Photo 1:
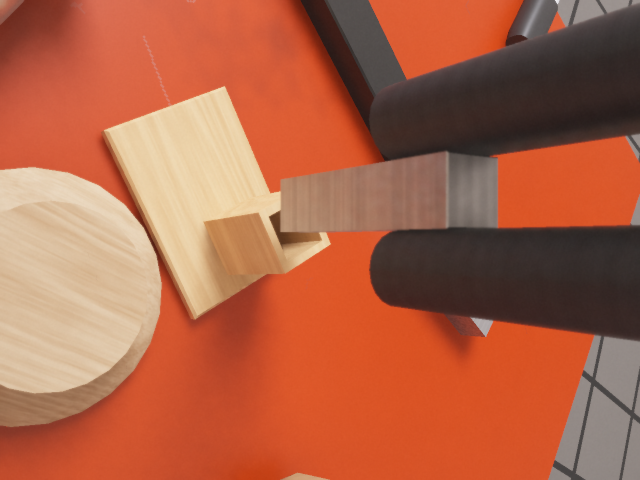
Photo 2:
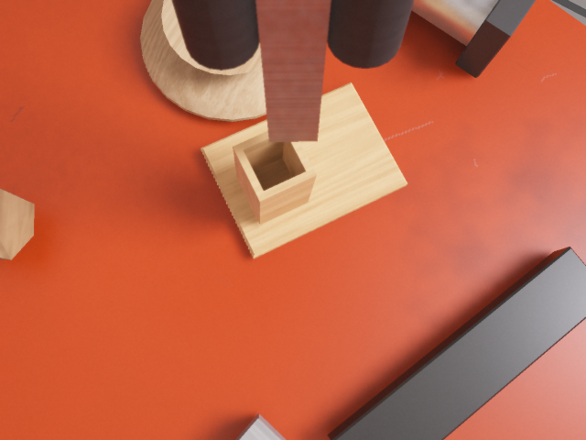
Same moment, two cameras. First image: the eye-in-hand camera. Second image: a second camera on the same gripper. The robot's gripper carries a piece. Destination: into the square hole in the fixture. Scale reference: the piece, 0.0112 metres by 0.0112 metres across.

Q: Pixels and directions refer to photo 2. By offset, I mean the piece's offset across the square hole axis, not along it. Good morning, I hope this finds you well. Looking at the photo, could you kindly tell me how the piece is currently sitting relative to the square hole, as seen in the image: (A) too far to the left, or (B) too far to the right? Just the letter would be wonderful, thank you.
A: B
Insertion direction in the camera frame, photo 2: [-0.06, 0.23, 0.97]
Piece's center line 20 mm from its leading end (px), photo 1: (357, 201)
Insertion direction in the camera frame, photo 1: [-0.63, 0.06, 0.78]
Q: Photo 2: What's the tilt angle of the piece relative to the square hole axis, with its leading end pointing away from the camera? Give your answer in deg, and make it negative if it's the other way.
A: -5
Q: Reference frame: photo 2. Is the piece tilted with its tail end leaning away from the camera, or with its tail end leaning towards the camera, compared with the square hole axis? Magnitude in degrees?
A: 5 degrees away
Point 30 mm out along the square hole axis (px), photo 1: (386, 218)
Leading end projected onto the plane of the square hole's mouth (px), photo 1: (274, 211)
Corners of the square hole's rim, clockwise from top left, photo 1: (268, 216), (304, 196), (322, 240), (288, 262)
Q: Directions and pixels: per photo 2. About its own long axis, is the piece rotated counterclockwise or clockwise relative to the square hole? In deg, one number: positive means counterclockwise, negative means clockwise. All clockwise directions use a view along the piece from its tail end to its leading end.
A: -26
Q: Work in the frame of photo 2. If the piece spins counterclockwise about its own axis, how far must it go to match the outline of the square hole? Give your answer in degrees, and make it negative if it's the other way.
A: +26
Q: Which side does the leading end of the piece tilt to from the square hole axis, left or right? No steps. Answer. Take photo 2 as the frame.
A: Right
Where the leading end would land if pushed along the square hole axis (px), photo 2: (290, 137)
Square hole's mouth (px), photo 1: (296, 228)
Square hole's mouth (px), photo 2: (274, 160)
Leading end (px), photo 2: (292, 120)
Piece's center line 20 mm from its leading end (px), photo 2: (292, 71)
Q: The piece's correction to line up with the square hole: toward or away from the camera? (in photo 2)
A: Toward
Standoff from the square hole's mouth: 11 mm
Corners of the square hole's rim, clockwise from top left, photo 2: (242, 150), (285, 131), (306, 171), (263, 191)
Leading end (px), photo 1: (302, 206)
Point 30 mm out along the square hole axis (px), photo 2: (278, 110)
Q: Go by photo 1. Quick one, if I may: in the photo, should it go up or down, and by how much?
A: Down, 5 mm
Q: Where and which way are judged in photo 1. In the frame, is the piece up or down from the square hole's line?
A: It's up from the line in the frame.
